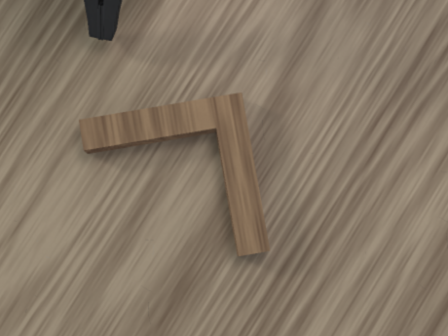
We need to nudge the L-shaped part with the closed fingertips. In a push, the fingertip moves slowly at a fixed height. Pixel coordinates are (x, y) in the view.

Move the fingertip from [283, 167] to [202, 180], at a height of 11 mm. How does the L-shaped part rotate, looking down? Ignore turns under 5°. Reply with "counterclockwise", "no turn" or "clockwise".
clockwise
